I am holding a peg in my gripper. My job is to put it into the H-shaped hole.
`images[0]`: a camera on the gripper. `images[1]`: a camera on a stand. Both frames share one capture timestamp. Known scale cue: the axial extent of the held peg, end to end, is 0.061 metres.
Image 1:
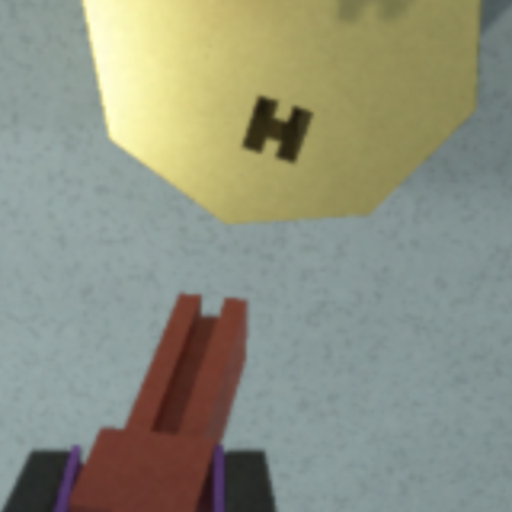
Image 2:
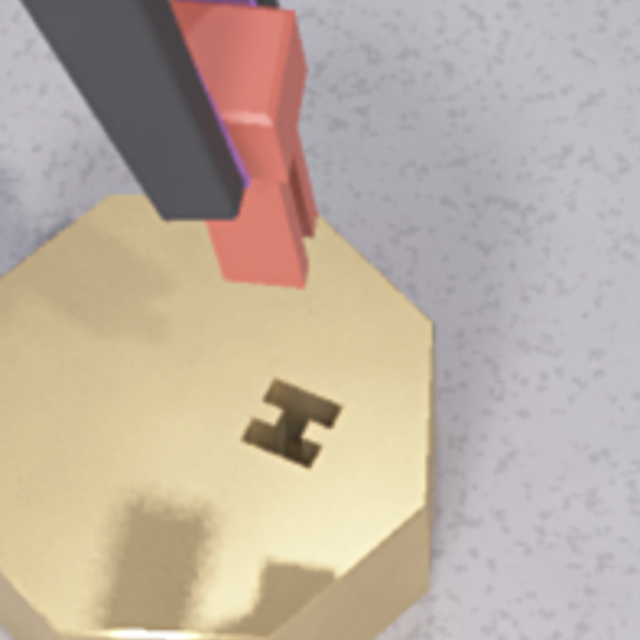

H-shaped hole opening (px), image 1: (277, 130)
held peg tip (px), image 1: (214, 323)
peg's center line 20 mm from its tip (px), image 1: (191, 387)
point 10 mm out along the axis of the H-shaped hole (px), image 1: (275, 150)
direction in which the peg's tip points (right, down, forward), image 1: [0.18, -0.62, 0.76]
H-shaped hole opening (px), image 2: (292, 422)
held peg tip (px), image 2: (271, 249)
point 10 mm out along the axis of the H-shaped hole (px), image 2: (289, 395)
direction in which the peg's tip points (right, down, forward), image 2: [0.06, 0.48, 0.87]
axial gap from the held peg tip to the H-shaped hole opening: 73.9 mm
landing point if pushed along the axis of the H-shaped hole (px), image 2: (297, 471)
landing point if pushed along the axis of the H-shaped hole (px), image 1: (238, 139)
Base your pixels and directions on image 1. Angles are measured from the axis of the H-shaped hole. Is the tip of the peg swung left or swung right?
It's swung right.
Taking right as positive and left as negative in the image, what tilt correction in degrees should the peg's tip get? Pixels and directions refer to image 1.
-6.5°
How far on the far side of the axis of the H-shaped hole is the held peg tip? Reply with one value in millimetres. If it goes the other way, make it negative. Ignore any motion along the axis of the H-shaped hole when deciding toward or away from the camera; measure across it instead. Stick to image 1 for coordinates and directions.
3.1
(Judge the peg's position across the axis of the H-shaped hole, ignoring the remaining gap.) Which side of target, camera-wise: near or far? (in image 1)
Far.
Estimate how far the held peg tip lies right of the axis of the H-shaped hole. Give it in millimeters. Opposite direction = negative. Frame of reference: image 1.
-8.6
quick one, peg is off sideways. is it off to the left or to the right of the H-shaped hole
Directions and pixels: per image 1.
to the left
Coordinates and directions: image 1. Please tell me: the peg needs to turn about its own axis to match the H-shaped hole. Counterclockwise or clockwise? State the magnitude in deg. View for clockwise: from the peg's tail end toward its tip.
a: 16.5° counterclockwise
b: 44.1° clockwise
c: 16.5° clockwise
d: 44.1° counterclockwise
c
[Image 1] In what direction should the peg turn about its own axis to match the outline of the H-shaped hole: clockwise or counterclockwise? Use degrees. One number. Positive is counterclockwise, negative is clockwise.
-16.5
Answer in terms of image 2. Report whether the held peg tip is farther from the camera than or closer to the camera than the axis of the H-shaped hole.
closer
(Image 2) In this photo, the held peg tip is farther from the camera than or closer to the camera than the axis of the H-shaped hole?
closer
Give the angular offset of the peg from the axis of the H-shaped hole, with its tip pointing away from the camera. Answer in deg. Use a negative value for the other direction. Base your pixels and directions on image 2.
5.6
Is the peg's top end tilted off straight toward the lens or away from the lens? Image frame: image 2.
Toward the lens, 5.6 degrees.
